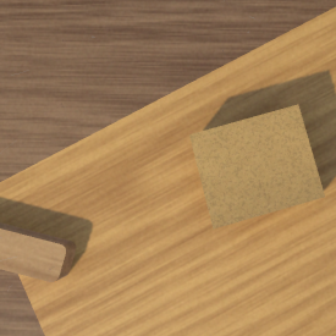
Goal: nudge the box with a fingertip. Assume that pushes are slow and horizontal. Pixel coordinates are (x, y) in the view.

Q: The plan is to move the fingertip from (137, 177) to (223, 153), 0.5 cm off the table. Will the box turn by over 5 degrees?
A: Yes.
